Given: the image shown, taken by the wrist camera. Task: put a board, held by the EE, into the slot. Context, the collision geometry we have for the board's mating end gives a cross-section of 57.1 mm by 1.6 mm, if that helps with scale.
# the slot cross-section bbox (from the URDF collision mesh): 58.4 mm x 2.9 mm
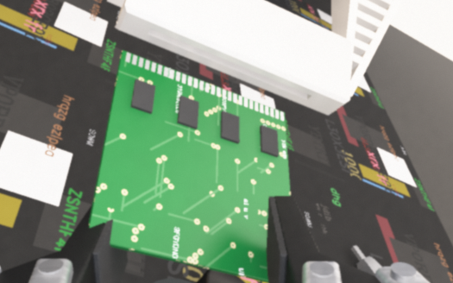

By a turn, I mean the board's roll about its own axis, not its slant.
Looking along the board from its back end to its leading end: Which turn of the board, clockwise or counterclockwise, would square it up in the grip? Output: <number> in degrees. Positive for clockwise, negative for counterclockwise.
-29

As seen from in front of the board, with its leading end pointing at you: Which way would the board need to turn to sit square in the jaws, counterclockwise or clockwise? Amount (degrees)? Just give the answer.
29° clockwise

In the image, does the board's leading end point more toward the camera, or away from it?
Away
